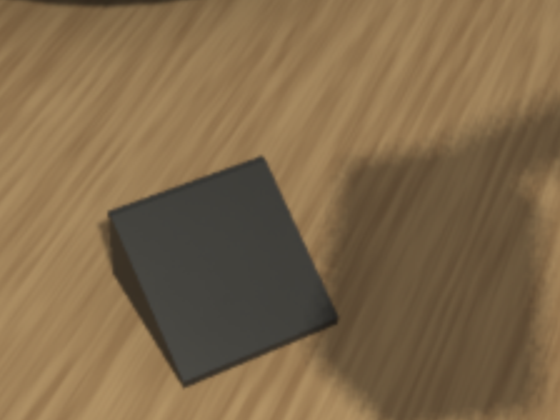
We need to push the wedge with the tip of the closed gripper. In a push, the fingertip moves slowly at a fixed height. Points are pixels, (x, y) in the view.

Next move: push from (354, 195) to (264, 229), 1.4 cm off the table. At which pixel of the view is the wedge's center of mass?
(213, 263)

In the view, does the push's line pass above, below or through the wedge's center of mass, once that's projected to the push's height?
Through it

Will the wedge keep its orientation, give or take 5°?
Yes
